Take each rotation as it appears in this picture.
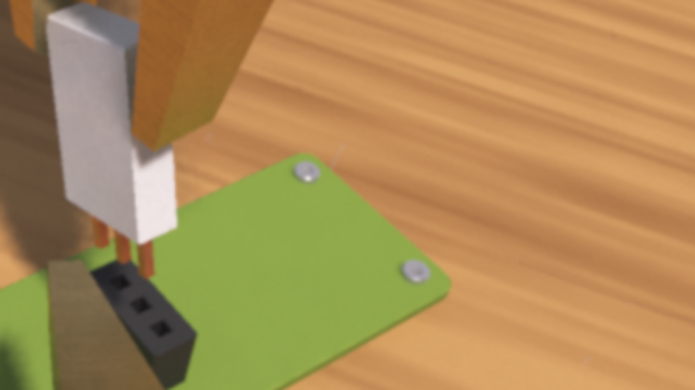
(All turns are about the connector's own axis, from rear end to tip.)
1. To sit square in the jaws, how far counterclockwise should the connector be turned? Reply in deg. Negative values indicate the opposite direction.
5

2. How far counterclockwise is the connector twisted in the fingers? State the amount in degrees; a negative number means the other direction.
-5
